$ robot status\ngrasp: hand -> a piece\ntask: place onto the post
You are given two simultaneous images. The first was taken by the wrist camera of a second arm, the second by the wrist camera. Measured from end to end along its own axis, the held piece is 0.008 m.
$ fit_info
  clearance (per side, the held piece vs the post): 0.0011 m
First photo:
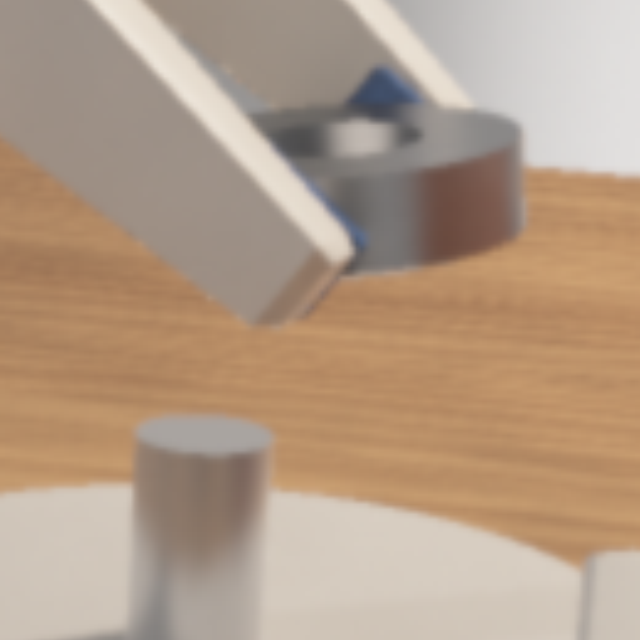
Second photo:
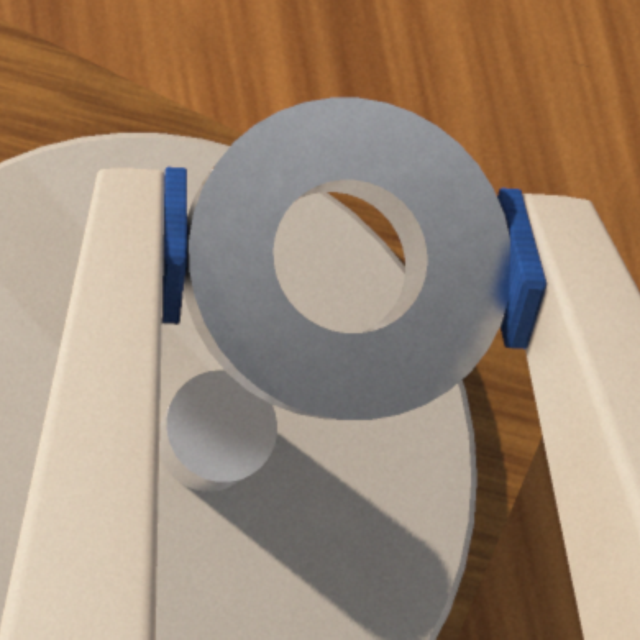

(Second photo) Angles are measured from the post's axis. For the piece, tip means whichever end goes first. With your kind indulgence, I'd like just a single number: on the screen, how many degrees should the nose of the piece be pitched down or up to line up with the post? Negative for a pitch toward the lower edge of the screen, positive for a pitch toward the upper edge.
-6.3°
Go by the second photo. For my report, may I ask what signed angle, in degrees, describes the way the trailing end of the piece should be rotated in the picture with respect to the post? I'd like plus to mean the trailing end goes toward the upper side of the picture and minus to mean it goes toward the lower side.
+6.3°
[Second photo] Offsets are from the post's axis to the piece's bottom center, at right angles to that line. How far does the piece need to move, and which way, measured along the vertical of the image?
14 mm toward the bottom
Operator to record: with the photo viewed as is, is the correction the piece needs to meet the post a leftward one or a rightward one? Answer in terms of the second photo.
Leftward
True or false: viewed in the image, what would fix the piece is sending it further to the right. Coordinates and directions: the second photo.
False
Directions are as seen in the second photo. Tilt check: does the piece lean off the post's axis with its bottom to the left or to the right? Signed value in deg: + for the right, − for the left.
-2.1
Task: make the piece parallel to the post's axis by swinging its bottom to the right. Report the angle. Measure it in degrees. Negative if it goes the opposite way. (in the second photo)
+2.1
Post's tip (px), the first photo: x=204, y=434
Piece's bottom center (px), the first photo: x=339, y=235
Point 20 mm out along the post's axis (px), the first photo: x=216, y=214
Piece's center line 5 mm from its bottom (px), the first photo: x=336, y=176
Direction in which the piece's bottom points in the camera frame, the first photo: [0.06, 0.95, 0.30]
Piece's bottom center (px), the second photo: x=332, y=264
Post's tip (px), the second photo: x=221, y=425
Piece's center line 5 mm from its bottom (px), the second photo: x=343, y=259
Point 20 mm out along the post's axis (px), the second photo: x=240, y=405
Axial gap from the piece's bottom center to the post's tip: 22 mm
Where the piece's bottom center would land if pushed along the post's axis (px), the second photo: x=301, y=302
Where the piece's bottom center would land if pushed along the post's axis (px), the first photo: x=323, y=484
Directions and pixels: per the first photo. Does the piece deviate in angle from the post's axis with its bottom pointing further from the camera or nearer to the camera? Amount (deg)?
Further, 0.2°
